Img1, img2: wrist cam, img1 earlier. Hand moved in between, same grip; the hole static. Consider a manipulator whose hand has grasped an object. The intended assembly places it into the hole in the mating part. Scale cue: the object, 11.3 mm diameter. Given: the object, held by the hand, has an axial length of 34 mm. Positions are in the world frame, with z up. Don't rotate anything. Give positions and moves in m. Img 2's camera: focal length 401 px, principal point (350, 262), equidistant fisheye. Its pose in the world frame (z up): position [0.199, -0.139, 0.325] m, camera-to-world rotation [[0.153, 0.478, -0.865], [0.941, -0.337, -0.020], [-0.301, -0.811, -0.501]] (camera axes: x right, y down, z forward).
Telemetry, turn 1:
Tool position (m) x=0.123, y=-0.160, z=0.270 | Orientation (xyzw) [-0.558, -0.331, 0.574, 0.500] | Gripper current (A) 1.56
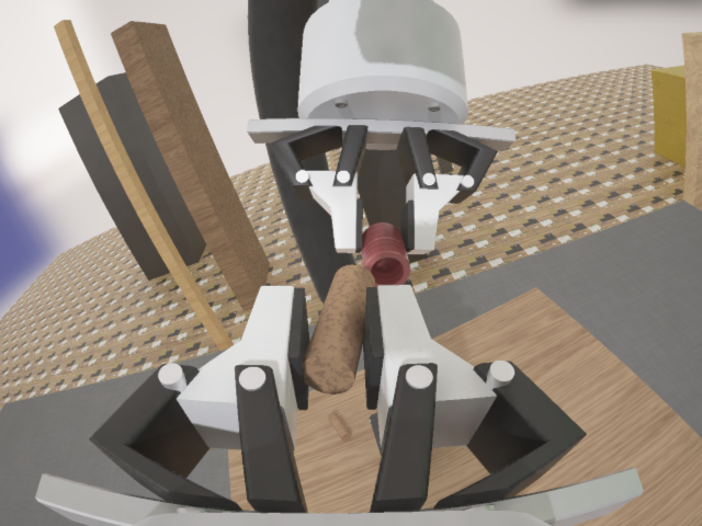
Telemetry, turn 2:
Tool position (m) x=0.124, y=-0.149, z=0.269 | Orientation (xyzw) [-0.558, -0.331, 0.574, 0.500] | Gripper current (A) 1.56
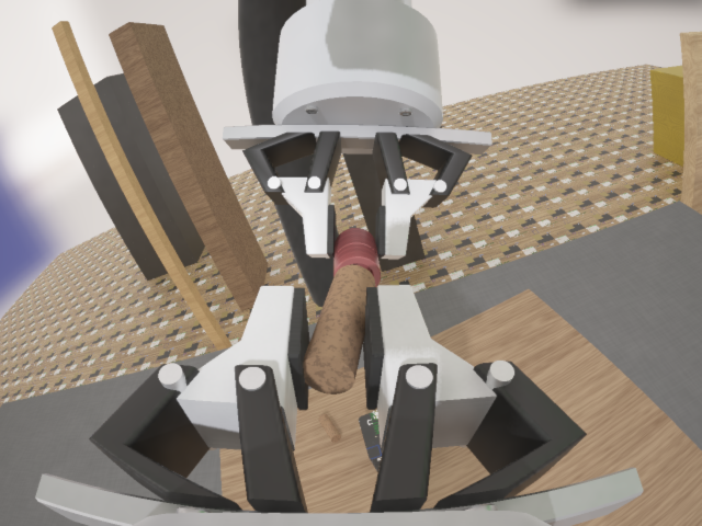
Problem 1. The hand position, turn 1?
x=0.123, y=-0.160, z=0.270
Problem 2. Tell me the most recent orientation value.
[-0.558, -0.331, 0.574, 0.500]
